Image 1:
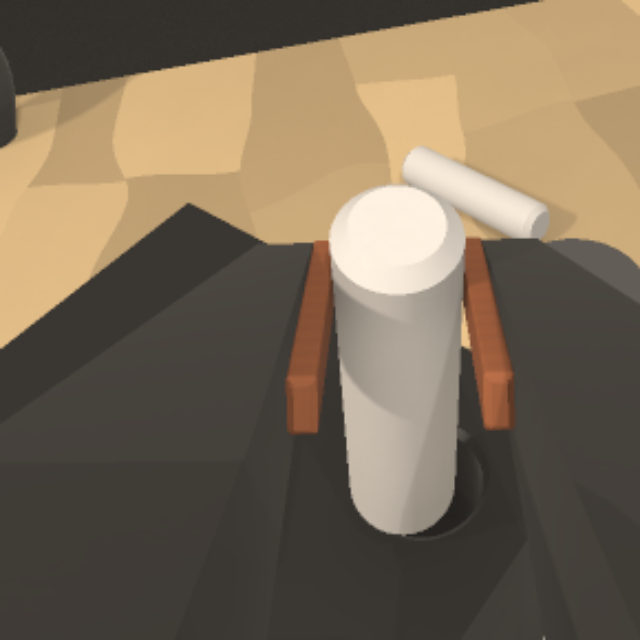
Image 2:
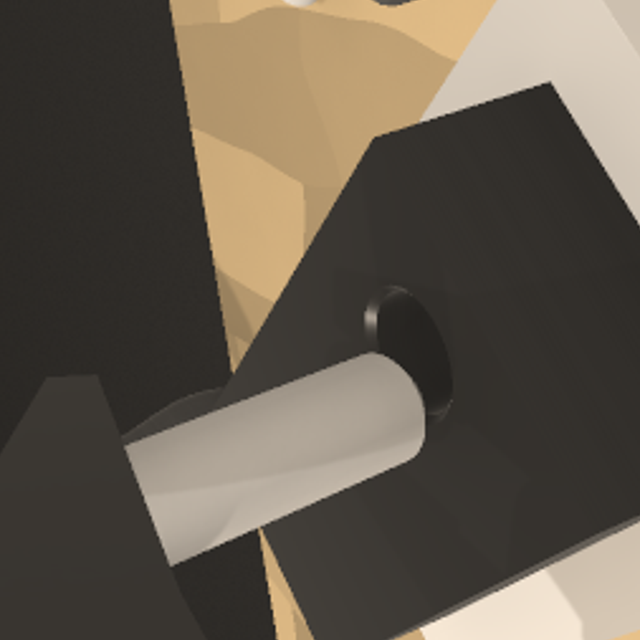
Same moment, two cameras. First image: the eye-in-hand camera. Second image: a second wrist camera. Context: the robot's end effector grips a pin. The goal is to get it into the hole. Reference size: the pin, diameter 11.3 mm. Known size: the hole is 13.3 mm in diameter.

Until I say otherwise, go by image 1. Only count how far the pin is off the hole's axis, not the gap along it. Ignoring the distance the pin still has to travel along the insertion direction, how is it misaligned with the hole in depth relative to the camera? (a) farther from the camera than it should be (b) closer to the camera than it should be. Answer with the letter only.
b
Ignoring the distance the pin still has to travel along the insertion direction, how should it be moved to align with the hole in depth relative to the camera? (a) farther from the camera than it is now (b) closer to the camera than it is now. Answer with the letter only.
a
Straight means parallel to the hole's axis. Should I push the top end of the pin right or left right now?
Left
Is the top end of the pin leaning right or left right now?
Right
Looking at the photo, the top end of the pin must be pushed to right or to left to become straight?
left
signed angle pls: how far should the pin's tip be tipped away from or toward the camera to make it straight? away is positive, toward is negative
-9.8°
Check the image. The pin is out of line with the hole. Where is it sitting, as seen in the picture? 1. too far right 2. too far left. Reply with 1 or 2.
2
